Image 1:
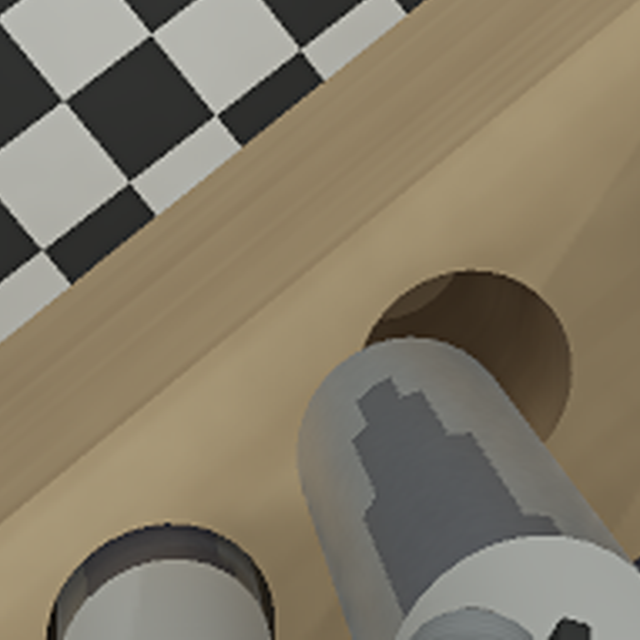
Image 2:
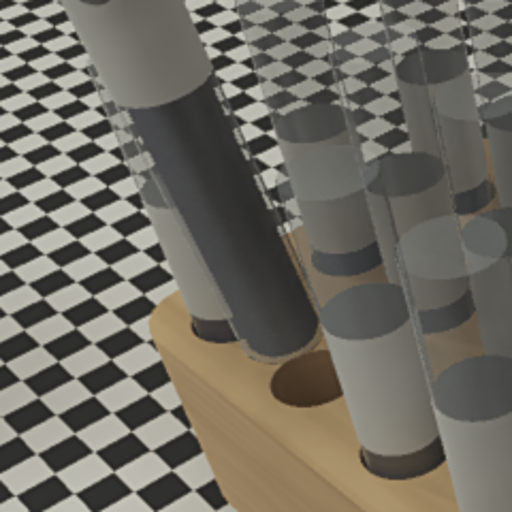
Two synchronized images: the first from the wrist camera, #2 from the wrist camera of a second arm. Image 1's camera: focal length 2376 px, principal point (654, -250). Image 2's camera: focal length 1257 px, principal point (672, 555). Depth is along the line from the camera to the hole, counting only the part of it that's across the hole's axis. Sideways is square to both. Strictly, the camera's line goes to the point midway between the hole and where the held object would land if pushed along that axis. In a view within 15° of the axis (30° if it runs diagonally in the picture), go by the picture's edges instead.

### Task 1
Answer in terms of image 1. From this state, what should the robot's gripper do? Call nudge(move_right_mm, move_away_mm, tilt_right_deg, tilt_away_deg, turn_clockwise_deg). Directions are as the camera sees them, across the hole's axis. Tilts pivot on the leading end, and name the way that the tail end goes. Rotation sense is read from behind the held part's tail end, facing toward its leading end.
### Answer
nudge(6.0, 3.6, -1, 5, 0)
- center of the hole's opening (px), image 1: (465, 378)
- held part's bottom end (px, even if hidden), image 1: (404, 443)
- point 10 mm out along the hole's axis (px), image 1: (490, 421)
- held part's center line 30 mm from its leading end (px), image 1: (473, 575)
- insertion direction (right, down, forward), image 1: [-0.26, -0.06, 0.96]
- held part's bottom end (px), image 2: (286, 338)
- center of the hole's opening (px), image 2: (314, 377)
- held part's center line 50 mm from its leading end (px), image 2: (157, 72)
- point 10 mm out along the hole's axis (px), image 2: (300, 335)
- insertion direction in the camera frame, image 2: [0.06, 0.67, 0.74]
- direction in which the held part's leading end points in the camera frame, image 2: [0.14, 0.64, 0.76]
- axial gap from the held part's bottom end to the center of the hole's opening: 0.0146 m
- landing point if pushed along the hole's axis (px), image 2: (309, 402)
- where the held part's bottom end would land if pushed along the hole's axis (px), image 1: (373, 377)
